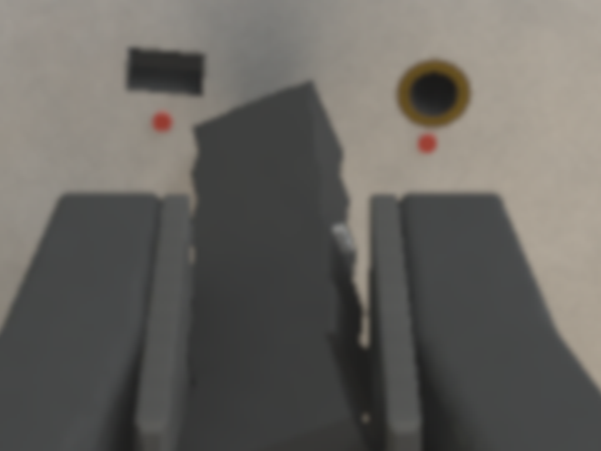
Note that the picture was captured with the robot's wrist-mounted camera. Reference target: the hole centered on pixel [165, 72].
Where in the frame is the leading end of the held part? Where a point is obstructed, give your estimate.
(266, 113)
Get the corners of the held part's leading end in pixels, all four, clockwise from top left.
(227, 109), (291, 84), (306, 117), (242, 141)
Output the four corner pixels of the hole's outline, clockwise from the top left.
(126, 46), (206, 53), (203, 97), (124, 90)
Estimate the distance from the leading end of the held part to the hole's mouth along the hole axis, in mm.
1.9
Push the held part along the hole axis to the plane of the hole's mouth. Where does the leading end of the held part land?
(267, 104)
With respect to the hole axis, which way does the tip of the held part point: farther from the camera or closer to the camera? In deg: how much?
1° farther
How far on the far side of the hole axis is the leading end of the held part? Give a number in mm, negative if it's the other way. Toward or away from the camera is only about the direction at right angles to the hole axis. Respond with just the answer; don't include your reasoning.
2.3
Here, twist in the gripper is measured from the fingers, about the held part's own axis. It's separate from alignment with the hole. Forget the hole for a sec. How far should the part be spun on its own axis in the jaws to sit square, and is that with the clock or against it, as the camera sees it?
22 degrees with the clock
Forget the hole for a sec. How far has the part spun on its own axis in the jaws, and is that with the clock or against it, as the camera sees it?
22 degrees against the clock
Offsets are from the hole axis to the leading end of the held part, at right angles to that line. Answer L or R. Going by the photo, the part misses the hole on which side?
R
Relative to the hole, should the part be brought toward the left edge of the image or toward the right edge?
It should be brought toward the left edge.
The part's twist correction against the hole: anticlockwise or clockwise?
The twist correction is clockwise.
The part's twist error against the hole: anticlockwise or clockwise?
The twist error is anticlockwise.
